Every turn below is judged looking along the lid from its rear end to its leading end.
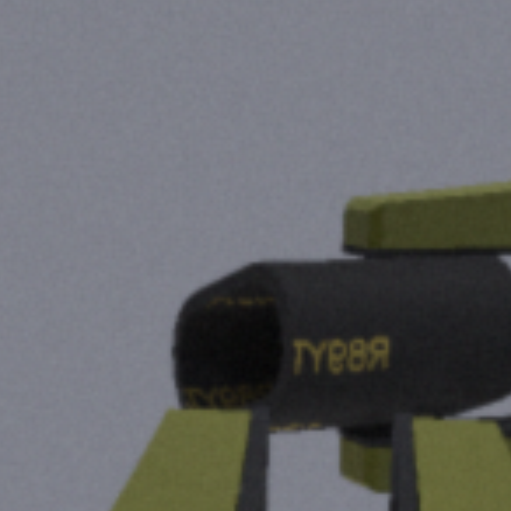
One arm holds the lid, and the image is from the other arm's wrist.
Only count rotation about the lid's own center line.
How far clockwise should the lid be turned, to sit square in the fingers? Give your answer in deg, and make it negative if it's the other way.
-18.8
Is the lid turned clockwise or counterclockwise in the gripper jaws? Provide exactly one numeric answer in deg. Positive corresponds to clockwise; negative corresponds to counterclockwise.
18.8
